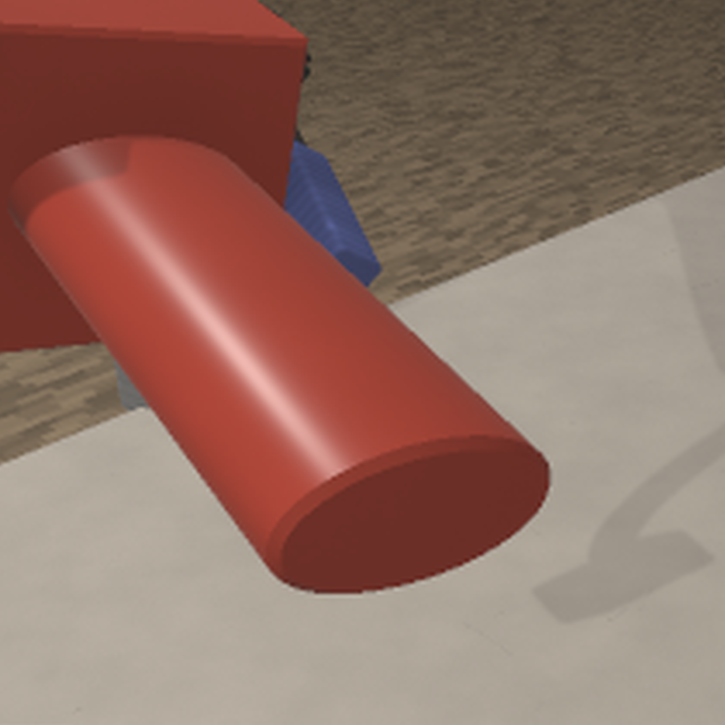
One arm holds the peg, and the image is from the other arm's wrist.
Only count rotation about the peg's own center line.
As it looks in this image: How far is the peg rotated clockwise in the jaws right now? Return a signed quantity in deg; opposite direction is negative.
-25.5
